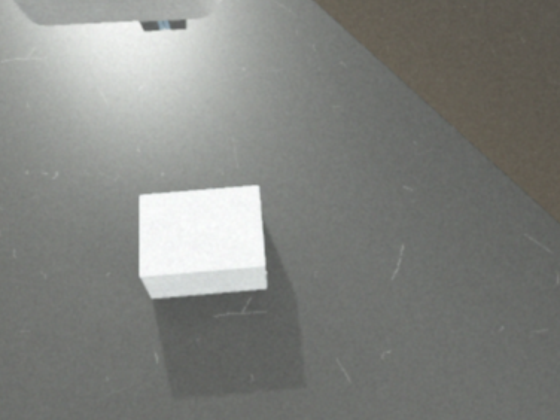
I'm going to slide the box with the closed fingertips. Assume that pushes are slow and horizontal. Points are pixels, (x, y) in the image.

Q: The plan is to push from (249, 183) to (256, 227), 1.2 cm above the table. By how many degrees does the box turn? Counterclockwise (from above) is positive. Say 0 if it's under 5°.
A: -24

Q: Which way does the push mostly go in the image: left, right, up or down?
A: down
